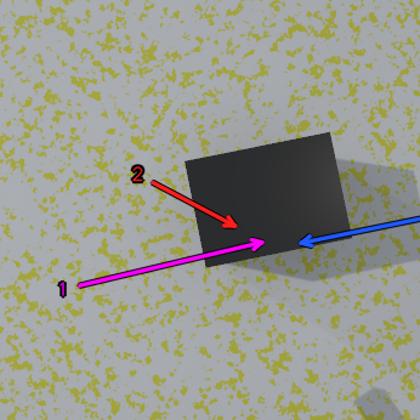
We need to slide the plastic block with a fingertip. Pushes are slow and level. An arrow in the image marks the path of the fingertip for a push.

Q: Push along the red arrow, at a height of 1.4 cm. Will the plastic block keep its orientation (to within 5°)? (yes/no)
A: no
